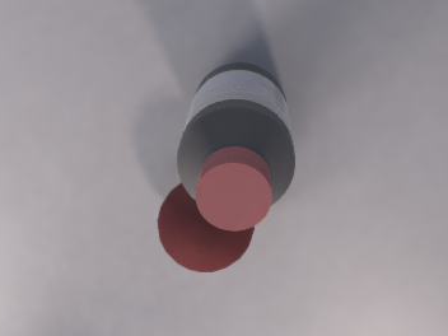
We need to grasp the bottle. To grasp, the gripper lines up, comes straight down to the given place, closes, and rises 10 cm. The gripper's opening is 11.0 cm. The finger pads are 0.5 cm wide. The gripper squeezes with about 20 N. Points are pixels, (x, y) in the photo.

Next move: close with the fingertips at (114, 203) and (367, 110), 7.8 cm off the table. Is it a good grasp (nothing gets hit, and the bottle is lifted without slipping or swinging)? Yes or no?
Yes
